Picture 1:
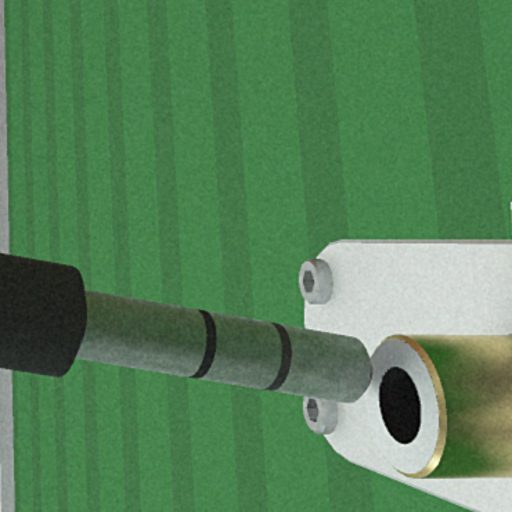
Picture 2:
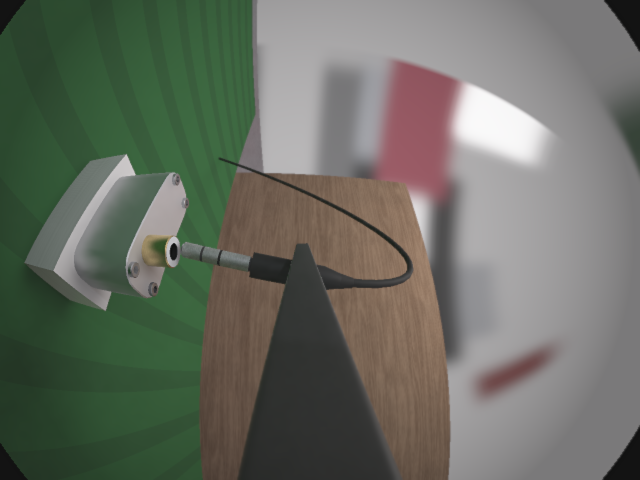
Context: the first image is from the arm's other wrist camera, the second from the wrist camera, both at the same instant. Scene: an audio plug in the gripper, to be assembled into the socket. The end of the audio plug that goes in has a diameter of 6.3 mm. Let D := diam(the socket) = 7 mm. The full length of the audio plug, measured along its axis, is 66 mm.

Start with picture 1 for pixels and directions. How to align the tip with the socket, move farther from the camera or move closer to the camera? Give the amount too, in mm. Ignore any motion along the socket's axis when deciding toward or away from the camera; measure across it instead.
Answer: closer, 2.9 mm
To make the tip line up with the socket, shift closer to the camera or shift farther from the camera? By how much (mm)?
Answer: closer, 2.9 mm
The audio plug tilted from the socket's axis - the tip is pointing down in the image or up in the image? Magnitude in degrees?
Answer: down, 8°
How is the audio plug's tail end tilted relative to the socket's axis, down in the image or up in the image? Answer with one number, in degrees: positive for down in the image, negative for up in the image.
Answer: -8
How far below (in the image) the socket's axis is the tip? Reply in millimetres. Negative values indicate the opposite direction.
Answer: -3.1
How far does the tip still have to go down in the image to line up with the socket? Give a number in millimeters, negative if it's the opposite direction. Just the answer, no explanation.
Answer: 3.1
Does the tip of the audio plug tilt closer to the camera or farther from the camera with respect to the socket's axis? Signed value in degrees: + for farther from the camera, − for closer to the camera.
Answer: 6
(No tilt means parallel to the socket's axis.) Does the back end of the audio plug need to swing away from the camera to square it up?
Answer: Yes
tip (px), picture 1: (358,371)
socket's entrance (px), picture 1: (399,405)
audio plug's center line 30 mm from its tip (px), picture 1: (64,321)
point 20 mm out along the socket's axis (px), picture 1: (191,405)
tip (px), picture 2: (182,249)
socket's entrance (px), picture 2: (173,251)
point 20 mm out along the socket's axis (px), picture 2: (219,254)
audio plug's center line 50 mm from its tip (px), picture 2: (301,274)
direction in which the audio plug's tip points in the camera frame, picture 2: [-0.97, -0.20, -0.16]
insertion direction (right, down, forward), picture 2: [-1.00, -0.04, -0.09]
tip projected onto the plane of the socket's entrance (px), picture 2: (178,248)
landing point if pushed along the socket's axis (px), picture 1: (379,371)
